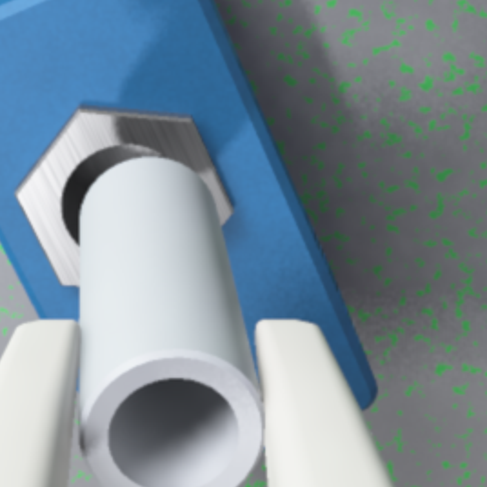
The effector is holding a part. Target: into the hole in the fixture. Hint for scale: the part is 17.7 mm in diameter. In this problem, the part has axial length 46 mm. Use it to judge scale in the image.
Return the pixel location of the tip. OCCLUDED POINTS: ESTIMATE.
(149, 221)

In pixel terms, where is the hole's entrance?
(125, 204)

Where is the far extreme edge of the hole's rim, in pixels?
(130, 263)

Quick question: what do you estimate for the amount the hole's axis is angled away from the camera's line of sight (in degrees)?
25 deg

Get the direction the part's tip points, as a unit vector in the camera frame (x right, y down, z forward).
[-0.06, -0.28, 0.96]

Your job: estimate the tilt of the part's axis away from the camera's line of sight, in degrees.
25 deg

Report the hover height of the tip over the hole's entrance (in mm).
17 mm

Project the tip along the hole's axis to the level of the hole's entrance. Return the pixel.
(142, 168)

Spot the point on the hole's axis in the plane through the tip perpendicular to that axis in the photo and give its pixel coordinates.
(129, 261)

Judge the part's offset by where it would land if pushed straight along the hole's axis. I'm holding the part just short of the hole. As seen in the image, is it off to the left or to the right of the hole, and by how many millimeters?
To the right, 3 mm

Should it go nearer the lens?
No

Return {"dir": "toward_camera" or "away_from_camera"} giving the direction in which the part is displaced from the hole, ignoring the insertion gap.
{"dir": "toward_camera"}
